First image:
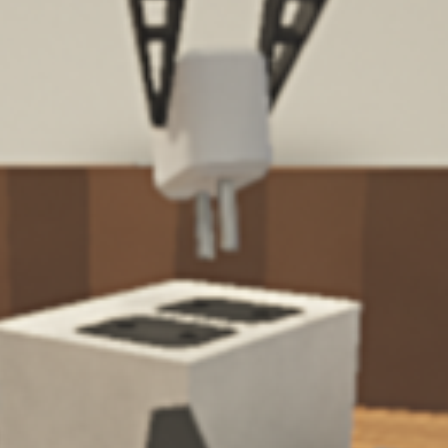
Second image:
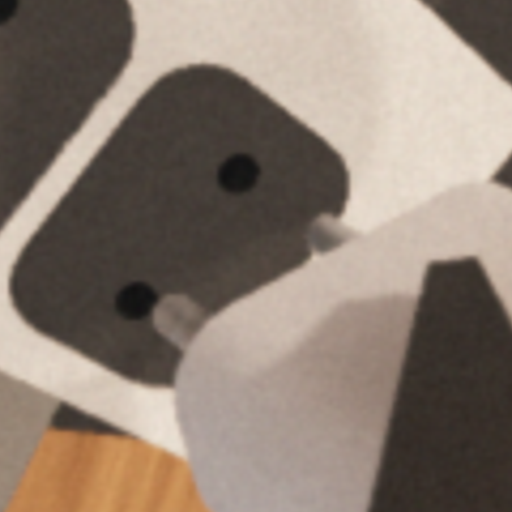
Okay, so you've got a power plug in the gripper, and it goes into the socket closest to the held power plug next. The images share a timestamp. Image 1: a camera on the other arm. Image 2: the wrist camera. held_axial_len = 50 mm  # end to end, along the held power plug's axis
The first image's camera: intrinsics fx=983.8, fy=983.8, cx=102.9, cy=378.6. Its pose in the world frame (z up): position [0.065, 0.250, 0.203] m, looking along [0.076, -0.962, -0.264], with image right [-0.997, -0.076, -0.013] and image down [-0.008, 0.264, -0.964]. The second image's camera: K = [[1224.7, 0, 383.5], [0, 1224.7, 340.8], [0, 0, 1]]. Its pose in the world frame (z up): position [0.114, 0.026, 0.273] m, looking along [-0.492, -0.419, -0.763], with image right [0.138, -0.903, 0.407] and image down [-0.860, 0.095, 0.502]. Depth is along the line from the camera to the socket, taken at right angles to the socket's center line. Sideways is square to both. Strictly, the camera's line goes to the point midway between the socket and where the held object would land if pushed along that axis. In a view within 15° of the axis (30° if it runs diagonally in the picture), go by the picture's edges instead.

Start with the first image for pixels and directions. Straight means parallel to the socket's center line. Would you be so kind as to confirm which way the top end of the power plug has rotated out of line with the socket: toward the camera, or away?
Away
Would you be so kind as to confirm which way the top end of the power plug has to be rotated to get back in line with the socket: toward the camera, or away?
Toward
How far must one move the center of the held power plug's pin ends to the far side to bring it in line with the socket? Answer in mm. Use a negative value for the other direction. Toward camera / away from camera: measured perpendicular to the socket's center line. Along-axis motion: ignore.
-2
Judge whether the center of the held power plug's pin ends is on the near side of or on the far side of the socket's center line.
far side
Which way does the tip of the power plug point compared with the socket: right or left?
Right
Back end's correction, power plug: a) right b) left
a
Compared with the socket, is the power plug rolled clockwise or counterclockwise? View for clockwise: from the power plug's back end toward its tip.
clockwise
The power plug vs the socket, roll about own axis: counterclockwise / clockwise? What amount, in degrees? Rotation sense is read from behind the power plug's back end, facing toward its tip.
clockwise, 36.8°
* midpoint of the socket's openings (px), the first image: [229, 309]
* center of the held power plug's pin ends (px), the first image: [217, 254]
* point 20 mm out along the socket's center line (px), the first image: [231, 235]
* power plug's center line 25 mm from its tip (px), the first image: [210, 160]
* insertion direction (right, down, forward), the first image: [0.01, 0.96, 0.26]
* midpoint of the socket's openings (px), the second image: [186, 238]
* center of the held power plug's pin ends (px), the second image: [247, 270]
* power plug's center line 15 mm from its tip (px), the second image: [331, 326]
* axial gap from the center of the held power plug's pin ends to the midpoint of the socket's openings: 15 mm
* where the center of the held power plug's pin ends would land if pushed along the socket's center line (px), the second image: [205, 211]
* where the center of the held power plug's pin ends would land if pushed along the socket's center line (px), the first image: [217, 307]
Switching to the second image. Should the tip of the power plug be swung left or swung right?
It should be swung right.
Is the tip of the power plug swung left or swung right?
It's swung left.
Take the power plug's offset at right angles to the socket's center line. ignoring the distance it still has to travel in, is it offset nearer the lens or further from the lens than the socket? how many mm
nearer the lens, 2 mm
